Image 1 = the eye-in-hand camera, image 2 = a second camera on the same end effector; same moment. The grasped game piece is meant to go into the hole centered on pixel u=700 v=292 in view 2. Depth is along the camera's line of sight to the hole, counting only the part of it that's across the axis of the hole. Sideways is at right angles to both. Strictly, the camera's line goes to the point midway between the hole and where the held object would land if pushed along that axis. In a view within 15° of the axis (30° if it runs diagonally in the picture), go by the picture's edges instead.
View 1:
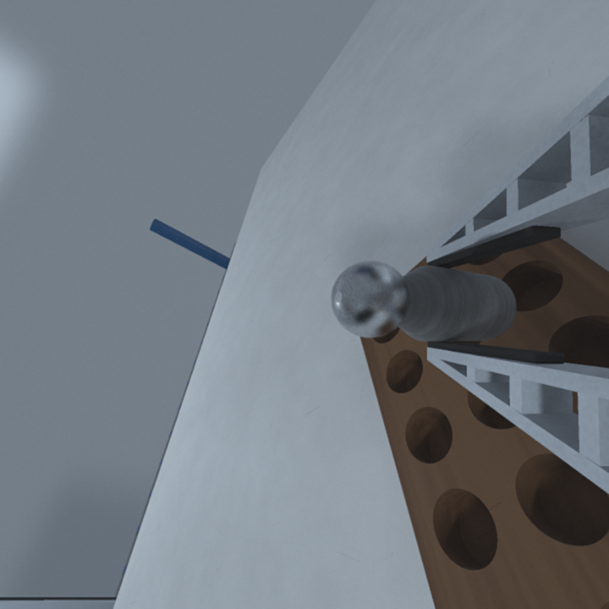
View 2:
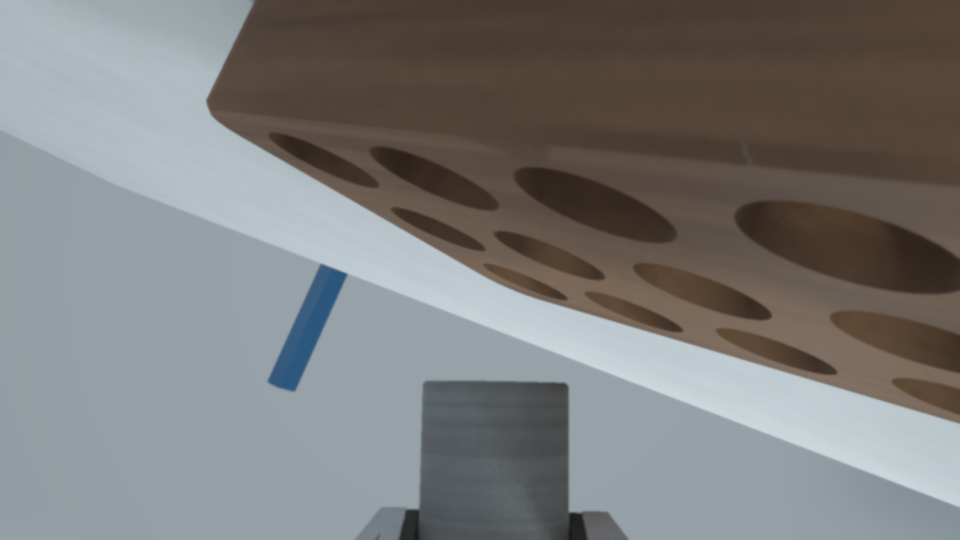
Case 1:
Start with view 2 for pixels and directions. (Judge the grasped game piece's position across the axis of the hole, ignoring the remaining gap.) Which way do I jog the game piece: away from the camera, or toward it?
away
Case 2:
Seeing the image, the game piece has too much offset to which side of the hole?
The left
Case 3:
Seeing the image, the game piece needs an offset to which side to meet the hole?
The right
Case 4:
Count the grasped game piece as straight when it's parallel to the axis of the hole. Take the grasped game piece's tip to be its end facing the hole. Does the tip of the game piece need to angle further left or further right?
Further right
